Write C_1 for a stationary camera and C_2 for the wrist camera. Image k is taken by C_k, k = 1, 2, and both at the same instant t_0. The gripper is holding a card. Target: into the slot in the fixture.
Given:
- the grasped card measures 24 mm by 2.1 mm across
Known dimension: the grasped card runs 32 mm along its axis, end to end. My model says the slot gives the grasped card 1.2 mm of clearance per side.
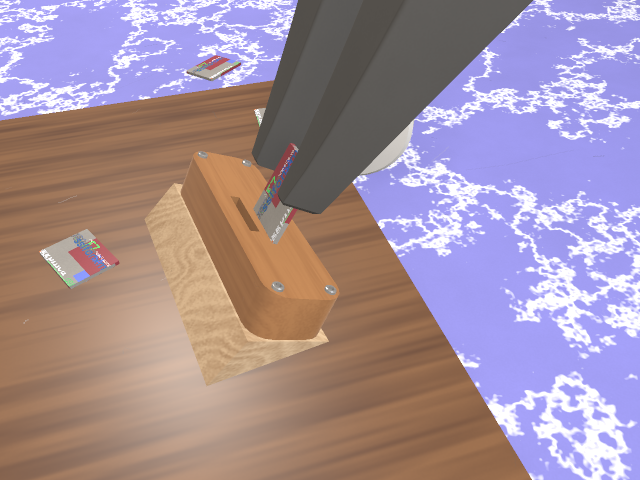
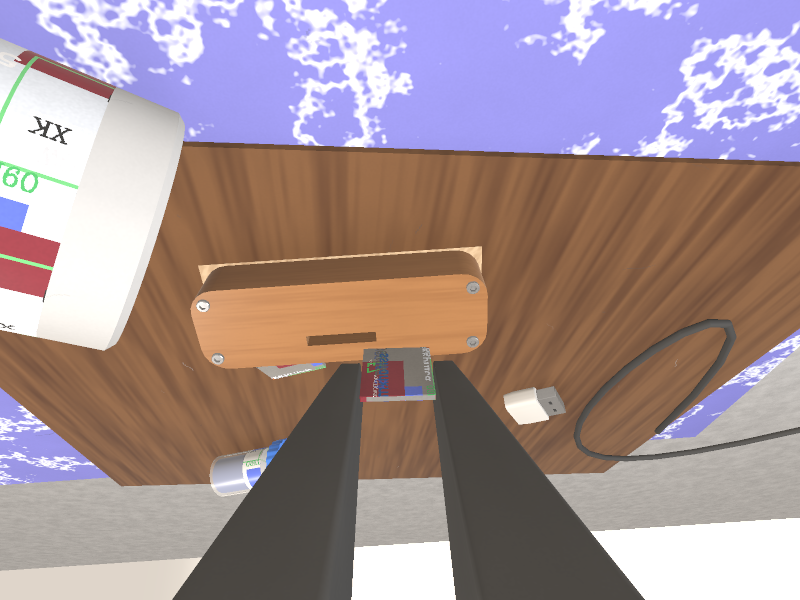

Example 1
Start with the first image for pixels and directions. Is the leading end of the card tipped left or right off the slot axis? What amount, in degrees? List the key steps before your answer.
Leading end at [264, 226]
10 mm back along its center line: [276, 205]
If it were straight, that would be at [273, 205]
The difference has a component of 2.6 px right
At about 2.6 px/mm, that's 2.6 / 2.6 = 1.0 mm
Its back end leans asin(1.0 / 10) = 6° that way, so its leading end points left
=> left, 6 deg
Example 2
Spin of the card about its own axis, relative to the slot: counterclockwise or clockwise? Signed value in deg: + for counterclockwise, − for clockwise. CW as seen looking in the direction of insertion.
-2
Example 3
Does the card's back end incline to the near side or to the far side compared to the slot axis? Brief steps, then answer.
If it were straight, the card would be seen about 63° from end-on
It's seen about 67° from end-on
Its back end leans 67 - 63 = 4° to the far side, so its leading end points to the near side
=> far side
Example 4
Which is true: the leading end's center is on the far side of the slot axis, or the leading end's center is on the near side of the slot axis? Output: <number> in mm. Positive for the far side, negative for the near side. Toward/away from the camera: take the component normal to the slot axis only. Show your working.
The first image: leading end at [264, 226], slot at [244, 213]
The second image: leading end at [396, 350], slot at [341, 338]
Let g be the gap along the axis, d the offset away from the first image's camera, and s the offset to the right in the first image
s ≈ 9.5 mm
In the first image it looks -1.7 mm out along the axis: 0.89 g + 0.45 d - 0.01 s = -1.7
In the second image it looks 20.5 mm across the axis (right is positive): -0.94 d + 0.34 s = 20.5
Solving: g = 7.5 mm, d = -18.4 mm
=> -18.4
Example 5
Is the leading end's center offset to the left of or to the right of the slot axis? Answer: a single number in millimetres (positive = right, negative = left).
+9.5
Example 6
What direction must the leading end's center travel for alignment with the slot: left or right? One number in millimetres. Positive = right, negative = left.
-9.5
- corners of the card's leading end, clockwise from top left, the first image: [252, 209], [257, 210], [276, 244], [272, 243]
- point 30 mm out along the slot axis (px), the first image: [270, 151]
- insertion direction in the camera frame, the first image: [-0.40, 0.80, 0.44]
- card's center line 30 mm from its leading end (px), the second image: [397, 395]
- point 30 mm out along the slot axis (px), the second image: [335, 389]
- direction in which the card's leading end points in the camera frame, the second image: [-0.02, -0.39, 0.92]
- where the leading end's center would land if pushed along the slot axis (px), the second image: [396, 338]
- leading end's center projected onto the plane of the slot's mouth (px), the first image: [257, 241]
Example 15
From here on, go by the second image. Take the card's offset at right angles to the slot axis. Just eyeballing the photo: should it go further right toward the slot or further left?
It should go further left.
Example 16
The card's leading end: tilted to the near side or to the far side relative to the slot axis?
far side
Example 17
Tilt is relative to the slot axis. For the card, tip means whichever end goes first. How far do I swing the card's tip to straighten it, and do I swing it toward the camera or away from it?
7°, toward the camera
